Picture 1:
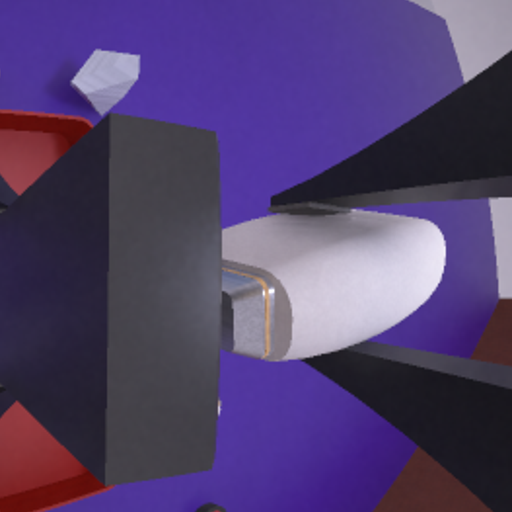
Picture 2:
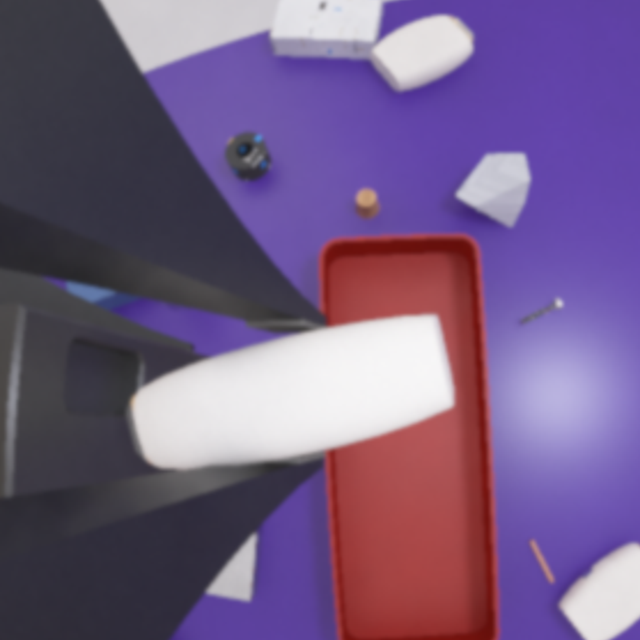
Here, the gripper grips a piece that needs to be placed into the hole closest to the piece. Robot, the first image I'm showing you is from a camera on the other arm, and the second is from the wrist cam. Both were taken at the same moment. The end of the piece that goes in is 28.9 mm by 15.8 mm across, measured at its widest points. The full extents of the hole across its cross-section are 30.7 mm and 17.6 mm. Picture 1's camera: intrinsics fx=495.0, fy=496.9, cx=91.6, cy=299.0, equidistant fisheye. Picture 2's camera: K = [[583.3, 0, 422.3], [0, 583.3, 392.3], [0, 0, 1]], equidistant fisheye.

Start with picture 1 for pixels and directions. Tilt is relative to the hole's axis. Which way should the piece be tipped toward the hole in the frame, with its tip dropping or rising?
rising
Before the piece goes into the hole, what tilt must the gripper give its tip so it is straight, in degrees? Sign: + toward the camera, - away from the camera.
-4°
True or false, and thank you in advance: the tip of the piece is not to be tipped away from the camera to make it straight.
False
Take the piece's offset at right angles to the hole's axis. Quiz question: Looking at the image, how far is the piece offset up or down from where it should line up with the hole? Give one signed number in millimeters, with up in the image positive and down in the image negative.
-10.1 mm
